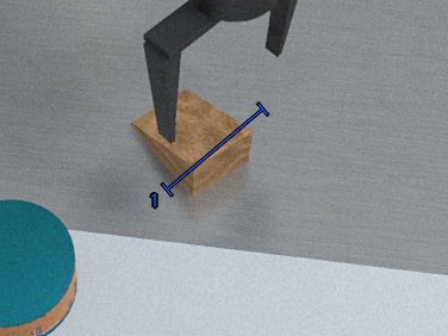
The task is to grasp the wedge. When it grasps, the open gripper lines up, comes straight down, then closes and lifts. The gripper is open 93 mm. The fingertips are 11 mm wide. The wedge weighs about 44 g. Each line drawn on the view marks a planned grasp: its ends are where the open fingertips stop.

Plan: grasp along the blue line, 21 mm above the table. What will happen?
It's held firmly, and lifts cleanly.
